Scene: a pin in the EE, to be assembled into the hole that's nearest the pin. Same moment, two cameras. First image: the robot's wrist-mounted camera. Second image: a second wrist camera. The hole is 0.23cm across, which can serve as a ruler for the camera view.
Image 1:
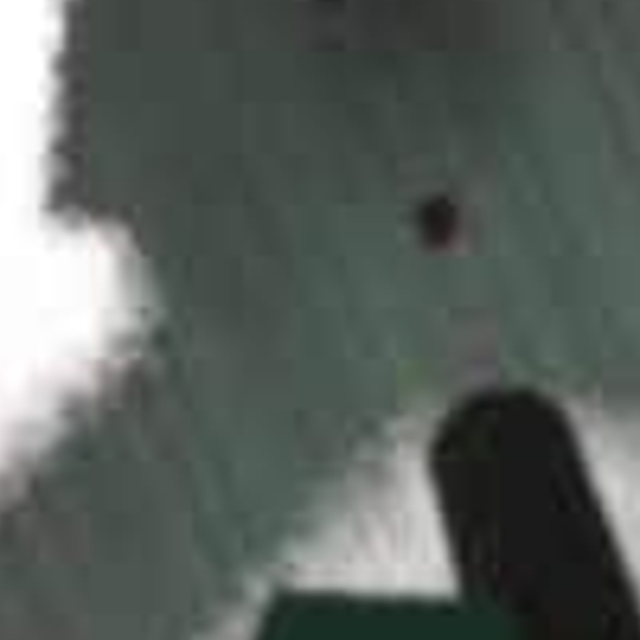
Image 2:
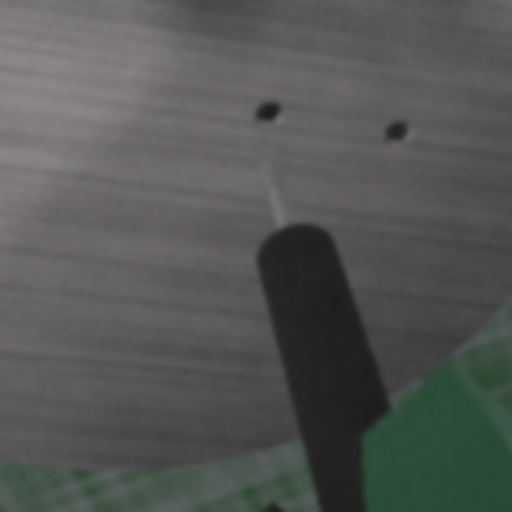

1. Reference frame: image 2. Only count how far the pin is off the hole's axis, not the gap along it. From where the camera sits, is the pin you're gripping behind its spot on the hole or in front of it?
In front
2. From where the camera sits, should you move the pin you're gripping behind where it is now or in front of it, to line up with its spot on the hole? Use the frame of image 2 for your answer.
Behind
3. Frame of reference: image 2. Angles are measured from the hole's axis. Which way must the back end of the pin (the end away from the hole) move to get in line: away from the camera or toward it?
Toward it
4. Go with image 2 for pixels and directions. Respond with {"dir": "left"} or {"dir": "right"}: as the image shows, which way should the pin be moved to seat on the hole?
{"dir": "right"}
